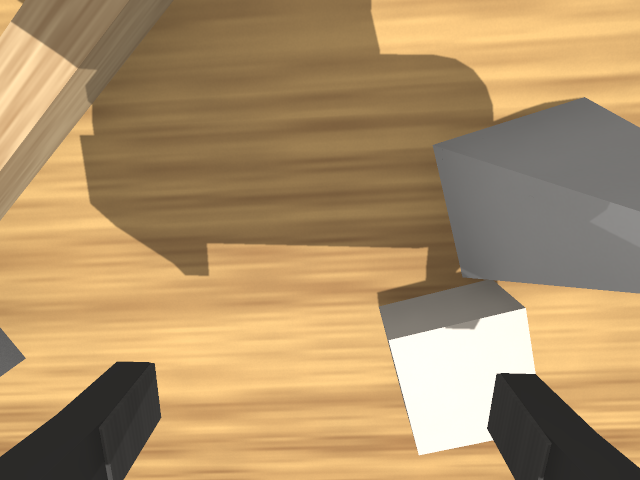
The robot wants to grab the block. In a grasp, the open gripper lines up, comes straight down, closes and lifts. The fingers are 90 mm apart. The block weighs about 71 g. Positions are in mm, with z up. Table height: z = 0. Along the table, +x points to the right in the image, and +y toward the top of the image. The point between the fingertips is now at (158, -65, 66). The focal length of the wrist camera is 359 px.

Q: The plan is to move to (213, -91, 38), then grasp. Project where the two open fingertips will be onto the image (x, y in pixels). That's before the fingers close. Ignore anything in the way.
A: (351, 400) and (602, 408)

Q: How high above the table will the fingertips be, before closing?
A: 38 mm

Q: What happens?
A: The fingers miss it, and close on air.

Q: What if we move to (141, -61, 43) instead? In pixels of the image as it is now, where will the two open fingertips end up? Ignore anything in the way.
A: (137, 332) and (408, 340)

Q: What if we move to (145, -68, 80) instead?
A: (76, 438) and (458, 451)

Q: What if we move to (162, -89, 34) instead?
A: (214, 386) and (455, 393)

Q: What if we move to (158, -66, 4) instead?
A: (223, 297) and (429, 302)

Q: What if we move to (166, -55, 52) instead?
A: (201, 329) and (501, 337)
